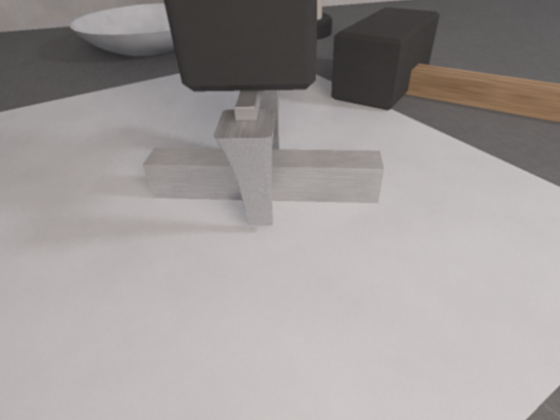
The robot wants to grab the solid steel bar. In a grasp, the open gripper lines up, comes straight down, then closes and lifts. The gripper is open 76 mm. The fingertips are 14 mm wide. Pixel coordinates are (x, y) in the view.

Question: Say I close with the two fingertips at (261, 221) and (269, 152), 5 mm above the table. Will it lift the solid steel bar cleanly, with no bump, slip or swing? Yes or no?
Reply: Yes
